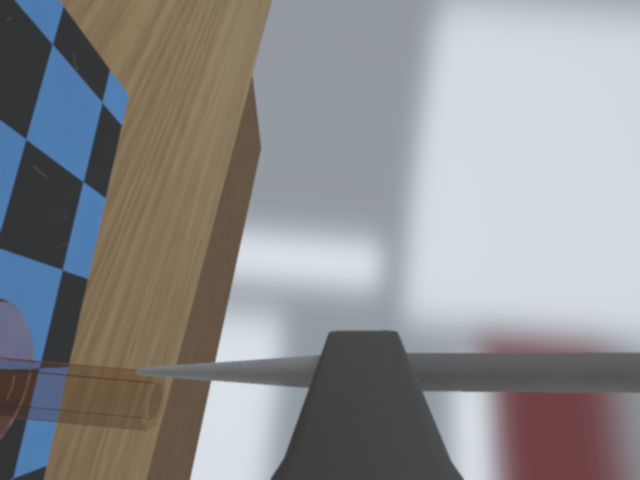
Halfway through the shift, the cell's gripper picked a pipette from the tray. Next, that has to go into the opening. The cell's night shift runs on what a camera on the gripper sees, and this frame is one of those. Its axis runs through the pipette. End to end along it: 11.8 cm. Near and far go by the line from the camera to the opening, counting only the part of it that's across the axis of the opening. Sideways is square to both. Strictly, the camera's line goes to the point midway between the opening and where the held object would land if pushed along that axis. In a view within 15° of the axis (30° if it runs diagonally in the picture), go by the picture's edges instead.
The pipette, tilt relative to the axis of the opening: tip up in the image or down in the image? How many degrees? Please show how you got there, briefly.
Tip at (138, 371)
50 mm back along its center line: (365, 371)
If it were straight, that would be at (364, 391)
The difference has a component of 18.7 px up in the image
At about 4.88 px/mm, that's 18.7 / 4.88 = 3.8 mm
Its tail end leans asin(3.8 / 50) = 4° that way, so its tip points down in the image
Answer: 4° down
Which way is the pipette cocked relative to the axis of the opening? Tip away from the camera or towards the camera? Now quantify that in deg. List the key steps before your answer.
If it were straight, the pipette would be seen about 69° from end-on
It's seen about 63° from end-on
Its tail end leans 69 - 63 = 6° towards the camera, so its tip points away from the camera
Answer: 6° away
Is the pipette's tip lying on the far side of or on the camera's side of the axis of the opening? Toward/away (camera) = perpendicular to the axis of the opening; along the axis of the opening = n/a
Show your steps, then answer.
Tip at (138, 371), opening at (155, 400)
Gap along the axis ≈ 4.3 mm
Pushed straight in, it lands at (118, 369)
Its miss has a component of 42.4 px towards the camera
Scale that way ≈ 1.52 px/mm
Offset = 42.4 / 1.52 = 27.9 mm
Answer: Camera's side
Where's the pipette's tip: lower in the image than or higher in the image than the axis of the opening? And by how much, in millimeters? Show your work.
Tip at (138, 371), opening at (155, 400)
Gap along the axis ≈ 4.3 mm
Pushed straight in, it lands at (118, 369)
Its miss has a component of 27.5 px up in the image
Scale that way ≈ 4.32 px/mm
Offset = 27.5 / 4.32 = 6.4 mm
Answer: 6.4 mm higher
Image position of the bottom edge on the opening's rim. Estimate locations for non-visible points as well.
(152, 419)
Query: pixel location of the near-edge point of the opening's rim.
(149, 400)
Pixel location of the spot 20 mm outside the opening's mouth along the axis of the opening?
(227, 407)
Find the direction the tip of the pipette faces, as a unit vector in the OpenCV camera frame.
[-1.00, 0.02, 0.09]
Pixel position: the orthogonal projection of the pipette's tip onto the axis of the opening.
(171, 402)
